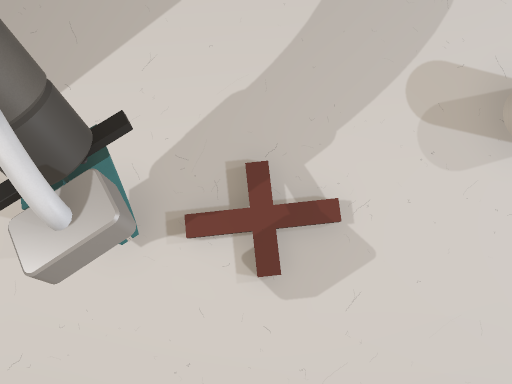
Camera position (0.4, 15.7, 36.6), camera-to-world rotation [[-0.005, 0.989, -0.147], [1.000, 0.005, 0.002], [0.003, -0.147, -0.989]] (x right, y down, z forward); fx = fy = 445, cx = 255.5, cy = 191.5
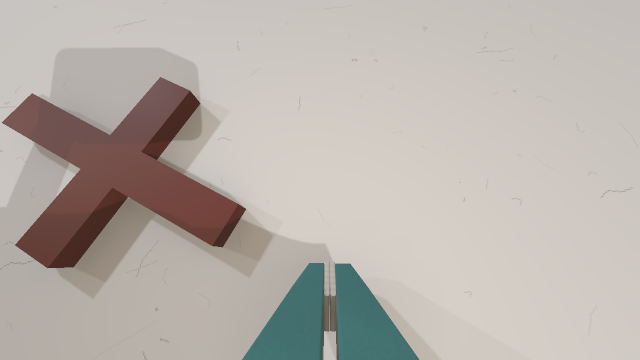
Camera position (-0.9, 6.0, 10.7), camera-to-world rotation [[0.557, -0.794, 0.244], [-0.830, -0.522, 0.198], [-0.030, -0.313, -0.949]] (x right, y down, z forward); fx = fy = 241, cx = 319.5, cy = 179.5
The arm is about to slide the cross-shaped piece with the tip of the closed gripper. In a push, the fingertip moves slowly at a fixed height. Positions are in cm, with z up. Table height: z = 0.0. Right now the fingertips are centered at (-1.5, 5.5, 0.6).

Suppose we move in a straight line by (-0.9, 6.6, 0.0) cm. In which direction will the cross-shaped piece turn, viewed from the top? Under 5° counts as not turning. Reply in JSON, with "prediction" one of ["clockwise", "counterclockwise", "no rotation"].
{"prediction": "no rotation"}

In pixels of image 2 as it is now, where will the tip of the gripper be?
(191, 204)

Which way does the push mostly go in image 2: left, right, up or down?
left

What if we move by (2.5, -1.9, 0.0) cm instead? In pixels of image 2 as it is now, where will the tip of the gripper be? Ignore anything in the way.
(403, 250)

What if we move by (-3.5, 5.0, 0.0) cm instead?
(175, 282)
